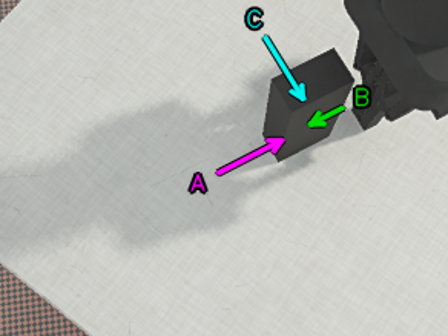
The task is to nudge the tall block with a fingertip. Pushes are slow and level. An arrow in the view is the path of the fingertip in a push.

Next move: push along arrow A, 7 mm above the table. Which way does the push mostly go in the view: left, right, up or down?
right

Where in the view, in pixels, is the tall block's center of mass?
(303, 110)

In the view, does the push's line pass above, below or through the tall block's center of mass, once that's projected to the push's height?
Through it

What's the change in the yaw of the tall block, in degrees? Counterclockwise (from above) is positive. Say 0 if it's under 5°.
0
